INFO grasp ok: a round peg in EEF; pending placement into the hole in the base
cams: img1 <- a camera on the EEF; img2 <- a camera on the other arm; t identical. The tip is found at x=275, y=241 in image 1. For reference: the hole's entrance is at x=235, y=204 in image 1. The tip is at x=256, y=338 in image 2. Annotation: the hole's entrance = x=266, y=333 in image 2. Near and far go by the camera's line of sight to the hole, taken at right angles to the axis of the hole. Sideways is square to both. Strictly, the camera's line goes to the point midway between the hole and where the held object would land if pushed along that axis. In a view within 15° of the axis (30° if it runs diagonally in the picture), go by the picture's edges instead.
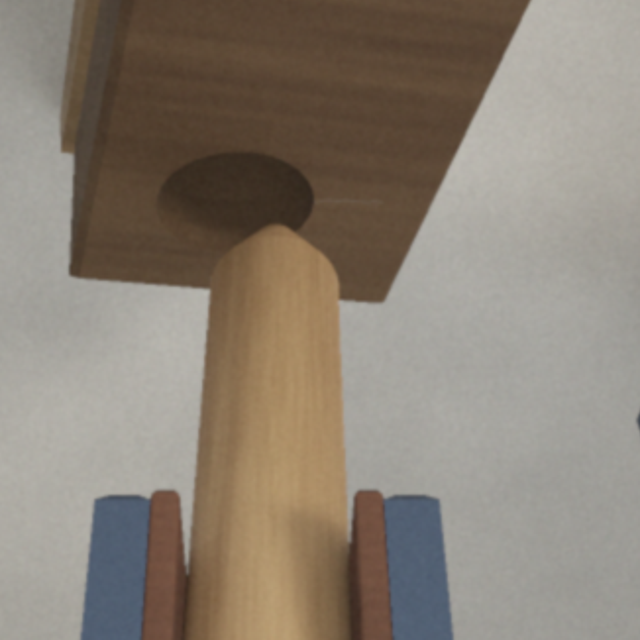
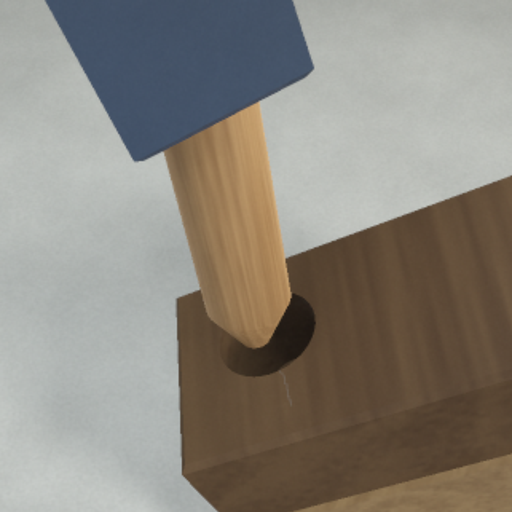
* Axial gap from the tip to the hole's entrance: 4.0 mm

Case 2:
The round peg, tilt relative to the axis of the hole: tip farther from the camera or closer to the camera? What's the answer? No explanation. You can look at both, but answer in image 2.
Closer

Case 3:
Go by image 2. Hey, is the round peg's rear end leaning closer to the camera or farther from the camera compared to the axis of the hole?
Farther
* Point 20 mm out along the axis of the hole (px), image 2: x=211, y=246
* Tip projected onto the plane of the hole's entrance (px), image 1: x=272, y=210
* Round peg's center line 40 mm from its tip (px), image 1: x=269, y=560

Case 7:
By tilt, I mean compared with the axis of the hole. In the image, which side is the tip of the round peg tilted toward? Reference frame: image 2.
Left

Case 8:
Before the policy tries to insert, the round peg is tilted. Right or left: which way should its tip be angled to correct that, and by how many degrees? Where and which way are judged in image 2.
Right, 15 degrees

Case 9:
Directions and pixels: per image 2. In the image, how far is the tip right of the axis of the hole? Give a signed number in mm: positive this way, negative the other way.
-1.7

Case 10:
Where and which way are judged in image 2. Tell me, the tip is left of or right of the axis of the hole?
Left
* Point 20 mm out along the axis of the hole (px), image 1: x=244, y=373
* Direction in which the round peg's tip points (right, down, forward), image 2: [0.18, 0.61, 0.77]
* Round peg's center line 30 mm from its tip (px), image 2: x=216, y=155

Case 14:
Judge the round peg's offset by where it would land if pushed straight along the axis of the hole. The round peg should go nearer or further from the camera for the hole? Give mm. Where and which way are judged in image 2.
Further, 3.6 mm.
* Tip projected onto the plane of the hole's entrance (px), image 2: x=266, y=353

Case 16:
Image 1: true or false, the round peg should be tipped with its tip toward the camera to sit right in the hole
true

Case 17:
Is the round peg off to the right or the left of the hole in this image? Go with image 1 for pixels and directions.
The right
